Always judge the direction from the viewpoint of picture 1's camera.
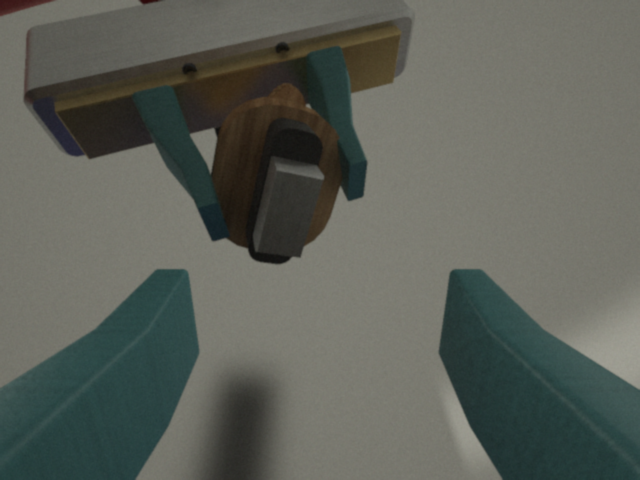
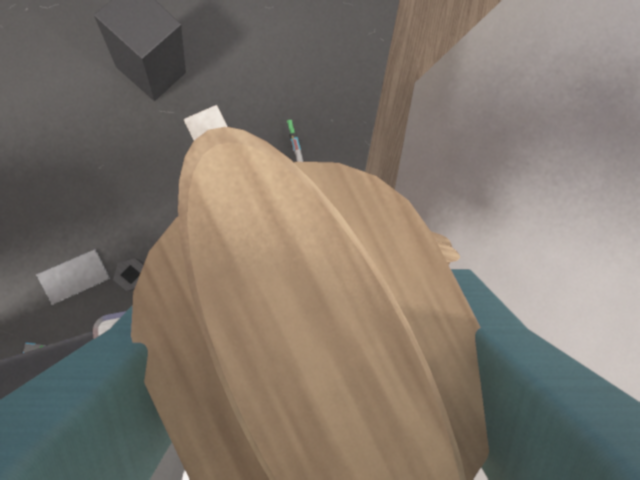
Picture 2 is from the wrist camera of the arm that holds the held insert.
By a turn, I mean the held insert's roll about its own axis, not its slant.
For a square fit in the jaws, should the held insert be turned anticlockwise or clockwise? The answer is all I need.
anticlockwise

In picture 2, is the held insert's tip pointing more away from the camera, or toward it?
away

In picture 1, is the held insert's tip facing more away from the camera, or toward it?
toward

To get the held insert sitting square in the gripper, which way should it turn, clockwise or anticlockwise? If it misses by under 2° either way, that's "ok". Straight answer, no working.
anticlockwise
